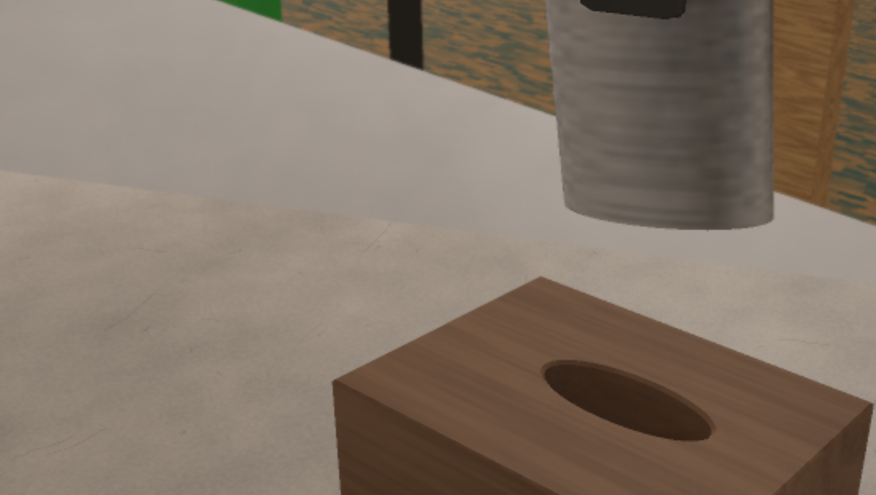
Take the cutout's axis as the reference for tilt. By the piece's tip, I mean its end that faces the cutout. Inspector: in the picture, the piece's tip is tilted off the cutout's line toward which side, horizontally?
Right
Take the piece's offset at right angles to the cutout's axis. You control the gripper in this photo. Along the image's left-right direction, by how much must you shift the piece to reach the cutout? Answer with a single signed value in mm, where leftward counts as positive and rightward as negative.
+3.6 mm
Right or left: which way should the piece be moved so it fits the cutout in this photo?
left
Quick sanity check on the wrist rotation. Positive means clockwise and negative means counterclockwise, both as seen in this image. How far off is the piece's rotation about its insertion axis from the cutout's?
-15.9°
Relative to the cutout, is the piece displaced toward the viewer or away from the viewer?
Toward the viewer
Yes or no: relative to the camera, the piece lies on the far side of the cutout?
No
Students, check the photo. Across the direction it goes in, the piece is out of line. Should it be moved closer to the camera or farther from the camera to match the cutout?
Farther
